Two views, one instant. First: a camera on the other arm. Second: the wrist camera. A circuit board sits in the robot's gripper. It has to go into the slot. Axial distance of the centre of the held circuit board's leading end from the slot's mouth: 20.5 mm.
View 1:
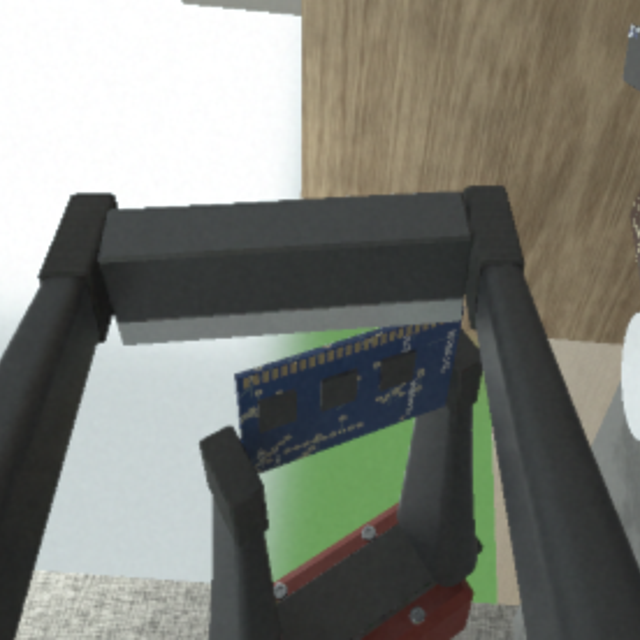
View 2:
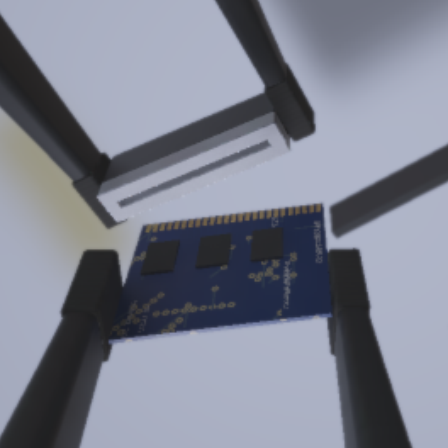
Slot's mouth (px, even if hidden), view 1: (295, 307)
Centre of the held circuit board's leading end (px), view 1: (355, 338)
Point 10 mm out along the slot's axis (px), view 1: (297, 338)
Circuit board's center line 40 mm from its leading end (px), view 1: (348, 435)
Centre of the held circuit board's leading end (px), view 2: (233, 215)
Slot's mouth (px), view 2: (193, 174)
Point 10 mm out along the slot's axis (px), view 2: (189, 193)
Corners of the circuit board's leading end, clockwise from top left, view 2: (145, 224), (320, 202), (321, 207), (146, 228)
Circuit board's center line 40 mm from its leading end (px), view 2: (220, 323)
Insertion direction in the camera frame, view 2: [-0.10, -0.54, 0.84]
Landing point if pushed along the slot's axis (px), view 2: (236, 175)
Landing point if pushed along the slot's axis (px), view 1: (356, 277)
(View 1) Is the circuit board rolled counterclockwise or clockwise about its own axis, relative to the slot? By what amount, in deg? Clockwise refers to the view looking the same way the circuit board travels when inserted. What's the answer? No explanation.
Clockwise, 17°
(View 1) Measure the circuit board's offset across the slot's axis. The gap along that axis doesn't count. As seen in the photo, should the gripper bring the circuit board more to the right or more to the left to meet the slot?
It should bring it more to the left.
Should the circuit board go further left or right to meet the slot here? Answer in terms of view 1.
left
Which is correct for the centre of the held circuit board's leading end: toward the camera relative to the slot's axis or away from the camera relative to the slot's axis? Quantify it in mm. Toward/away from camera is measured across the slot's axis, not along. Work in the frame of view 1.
Away, 6 mm
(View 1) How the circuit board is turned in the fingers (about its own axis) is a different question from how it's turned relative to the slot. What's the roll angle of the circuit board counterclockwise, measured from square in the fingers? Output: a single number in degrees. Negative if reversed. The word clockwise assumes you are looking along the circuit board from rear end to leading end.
10
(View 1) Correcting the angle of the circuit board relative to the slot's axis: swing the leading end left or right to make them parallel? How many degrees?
Left, 2°
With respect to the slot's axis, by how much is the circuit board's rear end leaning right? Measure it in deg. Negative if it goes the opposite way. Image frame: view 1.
-2
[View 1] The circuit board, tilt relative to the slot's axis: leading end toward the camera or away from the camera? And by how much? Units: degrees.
0°
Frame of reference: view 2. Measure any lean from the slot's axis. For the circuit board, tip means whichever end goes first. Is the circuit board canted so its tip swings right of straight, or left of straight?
Right
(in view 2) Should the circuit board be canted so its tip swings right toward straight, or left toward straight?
Left
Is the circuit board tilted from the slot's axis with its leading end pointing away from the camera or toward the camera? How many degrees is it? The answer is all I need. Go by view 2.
Toward, 1°
